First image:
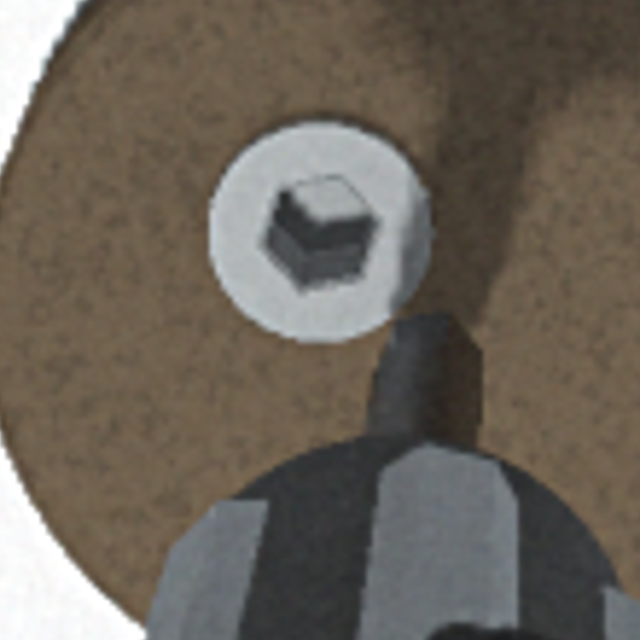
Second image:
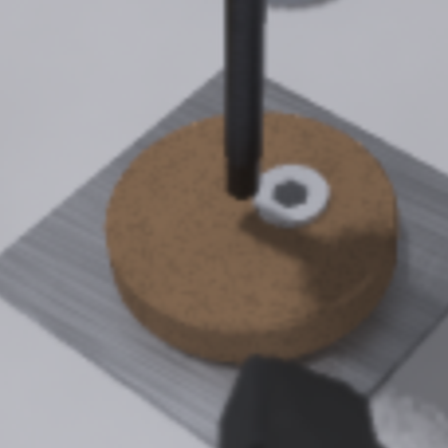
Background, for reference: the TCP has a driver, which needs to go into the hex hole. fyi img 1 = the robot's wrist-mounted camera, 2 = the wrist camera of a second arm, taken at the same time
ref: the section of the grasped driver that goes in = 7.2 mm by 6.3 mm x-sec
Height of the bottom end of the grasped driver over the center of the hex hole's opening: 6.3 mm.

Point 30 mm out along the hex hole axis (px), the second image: (284,83)
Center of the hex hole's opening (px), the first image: (320,233)
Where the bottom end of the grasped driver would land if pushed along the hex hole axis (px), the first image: (429,331)
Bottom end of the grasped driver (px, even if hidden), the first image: (429,358)
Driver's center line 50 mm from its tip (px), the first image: (408,564)

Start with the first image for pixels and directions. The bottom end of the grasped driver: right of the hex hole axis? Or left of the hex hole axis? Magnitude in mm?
Right, 7.7 mm

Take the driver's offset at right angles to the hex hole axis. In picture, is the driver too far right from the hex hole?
Yes
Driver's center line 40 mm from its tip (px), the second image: (245,34)

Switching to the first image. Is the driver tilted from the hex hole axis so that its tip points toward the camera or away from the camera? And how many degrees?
Away, 3.7°

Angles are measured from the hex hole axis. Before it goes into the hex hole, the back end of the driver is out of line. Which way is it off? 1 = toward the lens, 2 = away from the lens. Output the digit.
1

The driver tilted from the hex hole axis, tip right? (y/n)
Yes

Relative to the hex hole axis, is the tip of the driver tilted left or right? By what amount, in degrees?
Right, 1.6°

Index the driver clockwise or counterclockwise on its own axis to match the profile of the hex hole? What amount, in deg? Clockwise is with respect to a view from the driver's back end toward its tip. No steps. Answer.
Counterclockwise, 2.3°
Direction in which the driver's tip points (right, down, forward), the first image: [0.02, -0.18, 0.98]

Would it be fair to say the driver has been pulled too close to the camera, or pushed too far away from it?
pushed

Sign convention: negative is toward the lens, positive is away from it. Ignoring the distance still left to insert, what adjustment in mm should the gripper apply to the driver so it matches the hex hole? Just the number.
-6.5
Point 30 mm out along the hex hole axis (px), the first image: (308,361)
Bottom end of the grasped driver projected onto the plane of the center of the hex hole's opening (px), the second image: (245,210)
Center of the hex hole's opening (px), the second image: (290,192)
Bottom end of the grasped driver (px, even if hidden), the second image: (243,189)

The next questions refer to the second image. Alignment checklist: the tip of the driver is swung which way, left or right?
left

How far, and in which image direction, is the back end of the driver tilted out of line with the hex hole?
4.0° to the right
